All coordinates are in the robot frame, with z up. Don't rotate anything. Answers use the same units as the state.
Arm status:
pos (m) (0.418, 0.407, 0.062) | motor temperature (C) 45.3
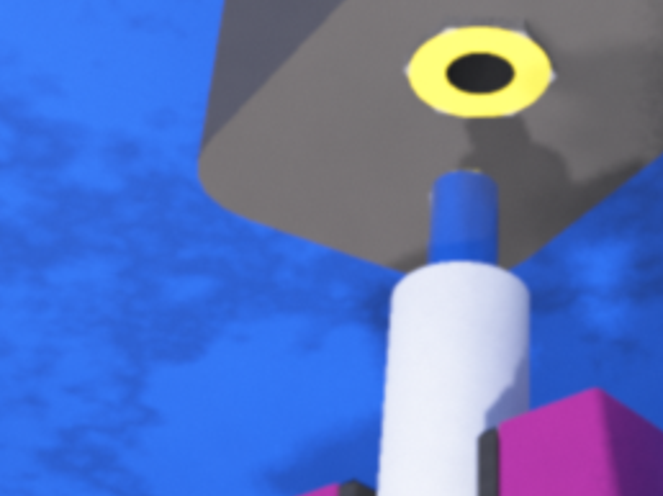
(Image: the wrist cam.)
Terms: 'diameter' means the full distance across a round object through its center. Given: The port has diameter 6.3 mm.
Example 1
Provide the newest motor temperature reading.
45.3 C
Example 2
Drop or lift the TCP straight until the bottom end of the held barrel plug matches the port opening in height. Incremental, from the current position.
(0.000, 0.000, -0.012)
